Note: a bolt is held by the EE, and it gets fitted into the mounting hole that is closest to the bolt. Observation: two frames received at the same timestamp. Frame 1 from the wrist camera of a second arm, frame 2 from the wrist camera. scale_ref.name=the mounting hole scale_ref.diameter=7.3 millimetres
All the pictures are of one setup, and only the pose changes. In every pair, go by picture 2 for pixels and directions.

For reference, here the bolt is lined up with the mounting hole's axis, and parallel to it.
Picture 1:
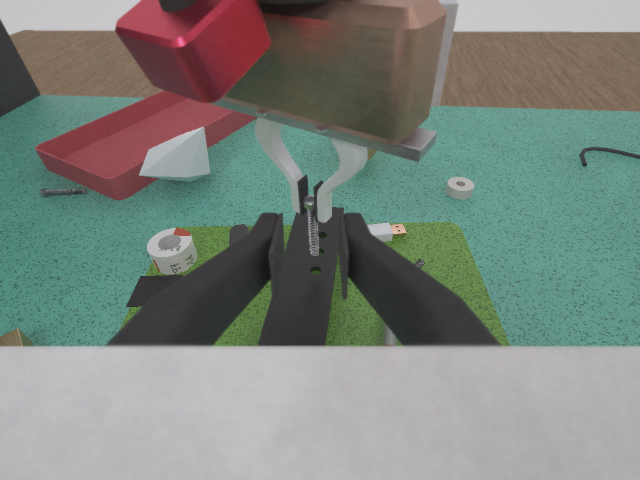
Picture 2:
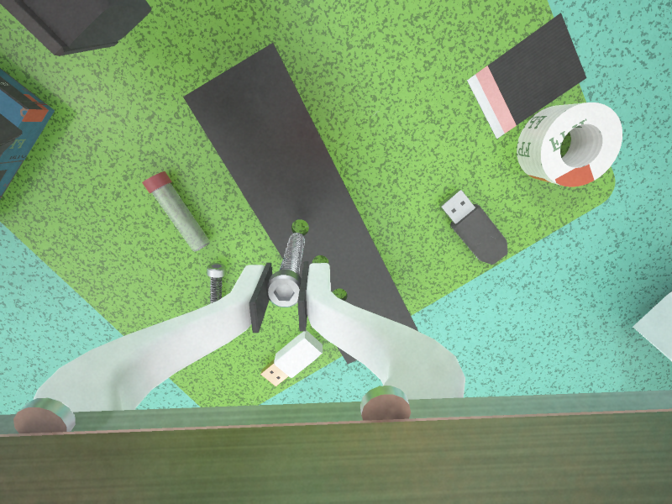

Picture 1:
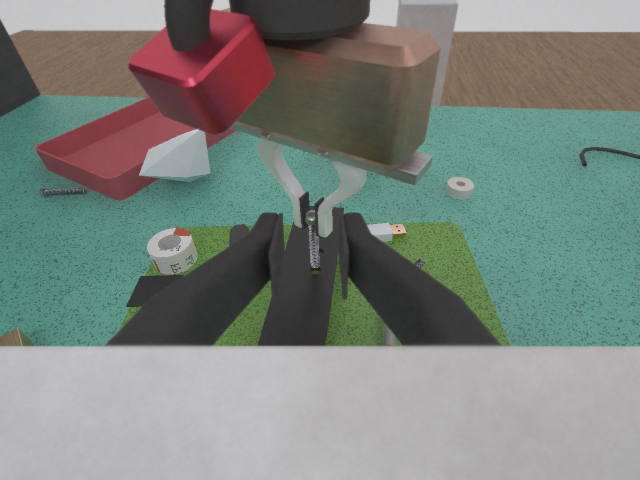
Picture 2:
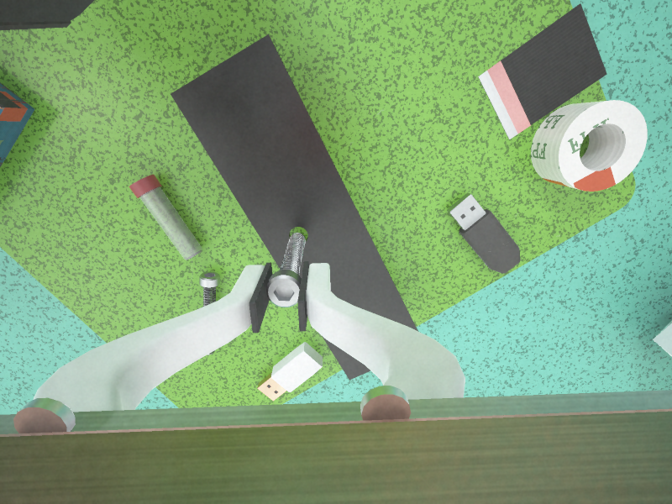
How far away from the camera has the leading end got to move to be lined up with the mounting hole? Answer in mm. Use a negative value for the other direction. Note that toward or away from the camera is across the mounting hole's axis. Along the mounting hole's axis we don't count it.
0
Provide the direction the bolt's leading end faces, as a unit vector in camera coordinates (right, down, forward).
[-0.02, -0.34, 0.94]

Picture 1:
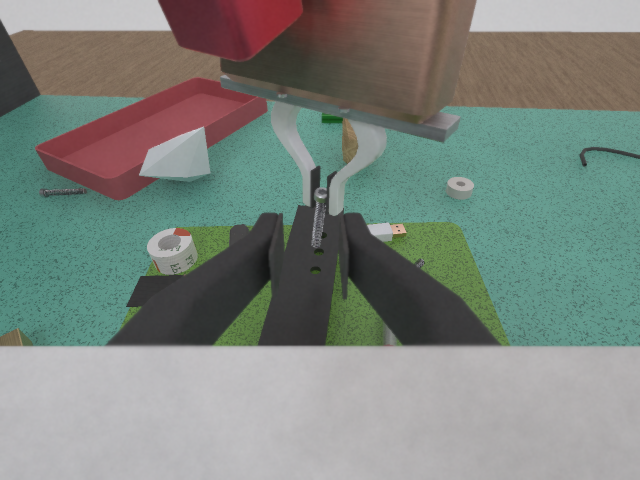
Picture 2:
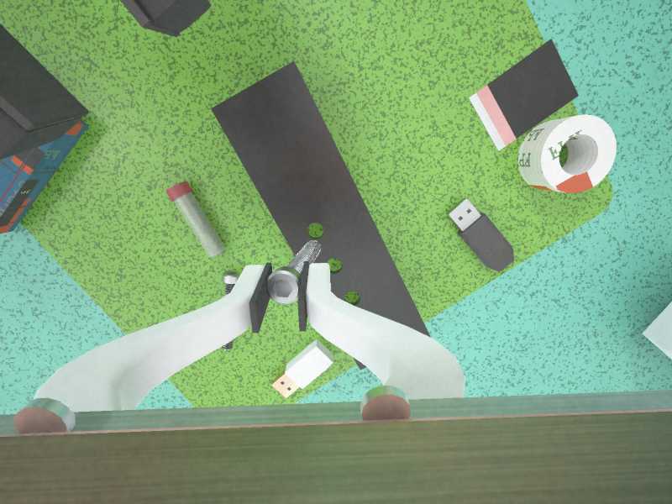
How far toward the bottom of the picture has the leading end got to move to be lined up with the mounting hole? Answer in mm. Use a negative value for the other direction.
-2
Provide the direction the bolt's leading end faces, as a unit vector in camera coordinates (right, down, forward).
[0.12, -0.26, 0.96]

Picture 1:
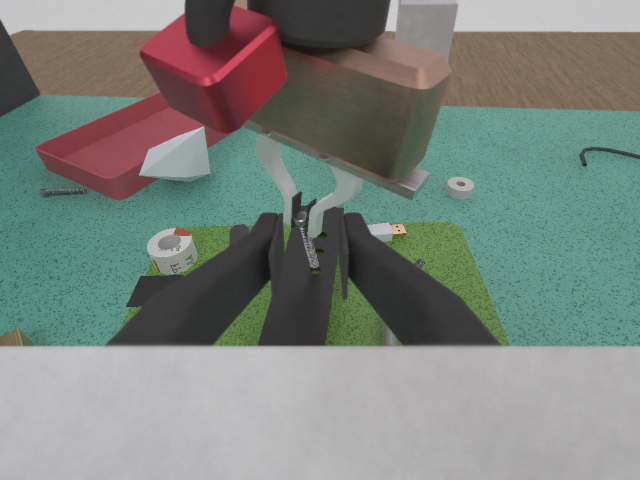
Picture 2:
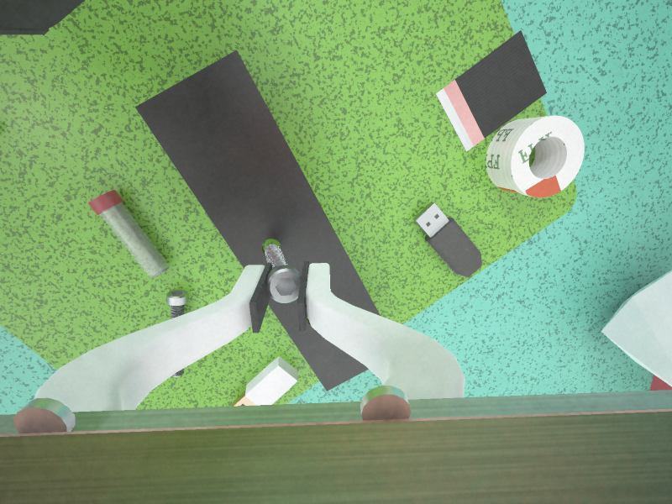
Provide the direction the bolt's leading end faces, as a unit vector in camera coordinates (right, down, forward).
[-0.25, -0.21, 0.94]

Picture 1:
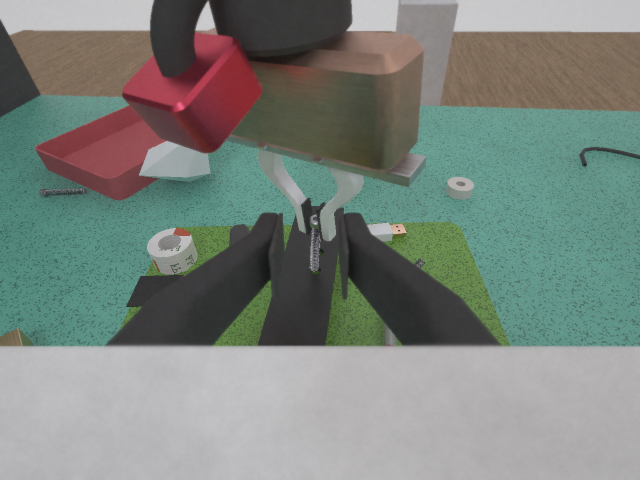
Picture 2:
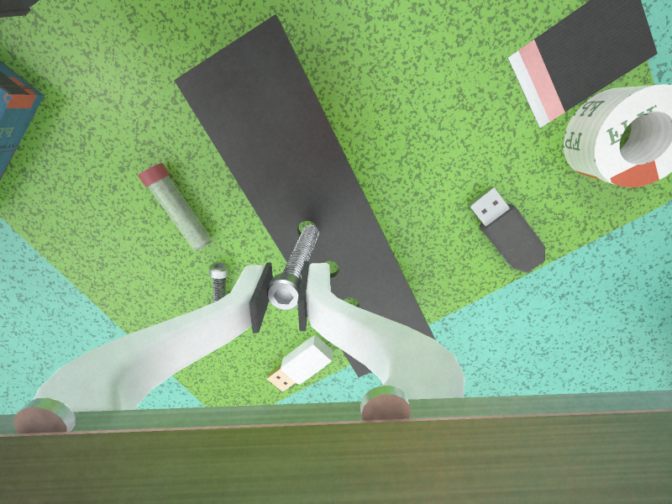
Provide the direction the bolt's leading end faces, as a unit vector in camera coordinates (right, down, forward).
[0.10, -0.44, 0.89]
